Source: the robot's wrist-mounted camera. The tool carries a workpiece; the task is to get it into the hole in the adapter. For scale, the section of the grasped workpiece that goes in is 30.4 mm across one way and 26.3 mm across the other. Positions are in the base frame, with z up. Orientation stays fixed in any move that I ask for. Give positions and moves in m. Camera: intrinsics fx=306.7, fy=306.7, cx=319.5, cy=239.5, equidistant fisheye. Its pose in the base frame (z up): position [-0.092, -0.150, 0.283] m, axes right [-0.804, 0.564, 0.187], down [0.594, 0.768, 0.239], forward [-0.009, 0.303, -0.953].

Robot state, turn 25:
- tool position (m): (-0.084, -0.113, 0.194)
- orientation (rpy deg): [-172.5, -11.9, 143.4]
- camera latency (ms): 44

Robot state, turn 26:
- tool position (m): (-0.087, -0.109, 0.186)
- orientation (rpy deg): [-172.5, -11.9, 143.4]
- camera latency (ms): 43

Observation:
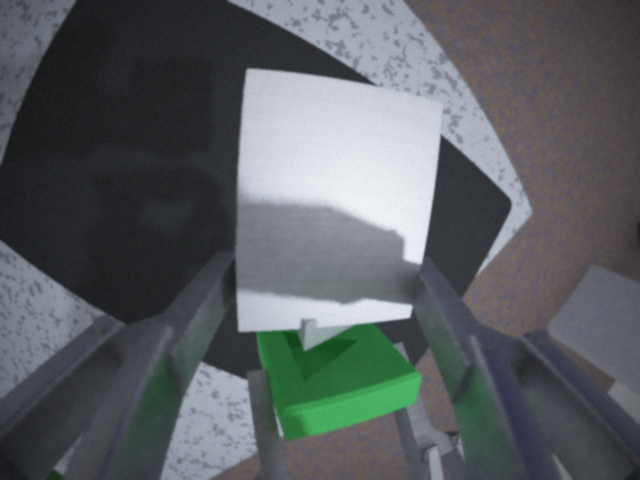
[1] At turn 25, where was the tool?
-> (-0.084, -0.113, 0.194)
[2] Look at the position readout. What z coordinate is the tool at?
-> 0.186
